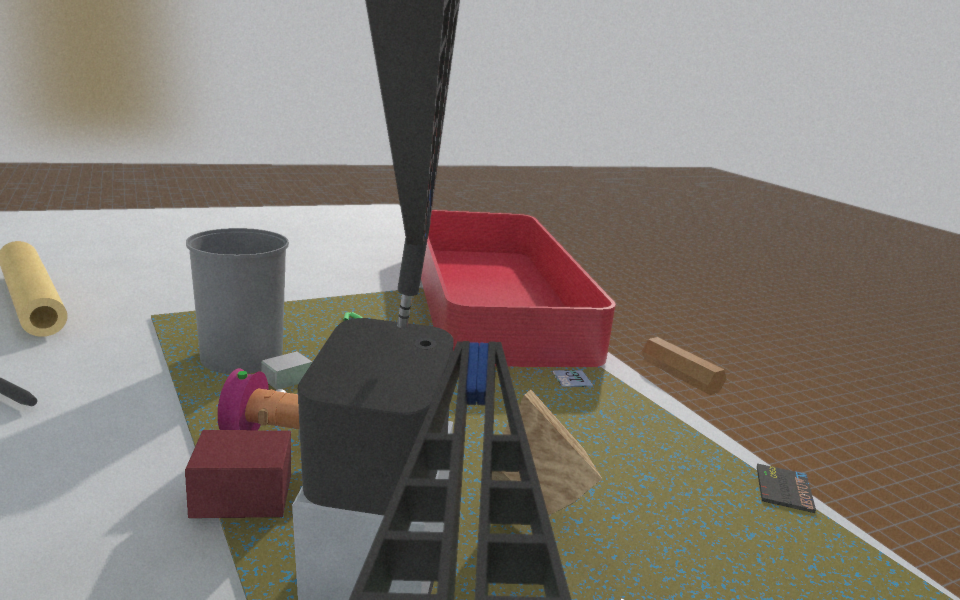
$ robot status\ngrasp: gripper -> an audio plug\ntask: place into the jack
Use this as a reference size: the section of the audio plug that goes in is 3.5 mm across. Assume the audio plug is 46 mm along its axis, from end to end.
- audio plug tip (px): (402, 327)
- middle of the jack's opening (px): (425, 343)
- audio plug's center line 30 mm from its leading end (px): (415, 246)
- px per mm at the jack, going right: 2.9
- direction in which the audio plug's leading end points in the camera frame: [-0.19, 0.87, 0.45]
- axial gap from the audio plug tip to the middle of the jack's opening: 7 mm
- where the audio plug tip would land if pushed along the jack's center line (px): (401, 346)

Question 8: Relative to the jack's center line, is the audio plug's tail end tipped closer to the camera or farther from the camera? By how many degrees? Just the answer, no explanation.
closer, 1°

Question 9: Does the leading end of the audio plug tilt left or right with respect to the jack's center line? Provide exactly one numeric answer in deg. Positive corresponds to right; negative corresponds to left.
-7

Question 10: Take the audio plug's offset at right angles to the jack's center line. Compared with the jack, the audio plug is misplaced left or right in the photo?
Left

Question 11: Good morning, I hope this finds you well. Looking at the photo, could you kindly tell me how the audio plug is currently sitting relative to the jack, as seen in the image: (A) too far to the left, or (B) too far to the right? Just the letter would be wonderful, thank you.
A

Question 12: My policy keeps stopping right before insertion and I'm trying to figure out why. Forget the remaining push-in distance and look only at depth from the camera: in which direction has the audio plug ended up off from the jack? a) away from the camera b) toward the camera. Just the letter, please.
b

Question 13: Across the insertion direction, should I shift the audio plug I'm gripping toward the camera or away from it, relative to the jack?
I should shift it away from the camera.
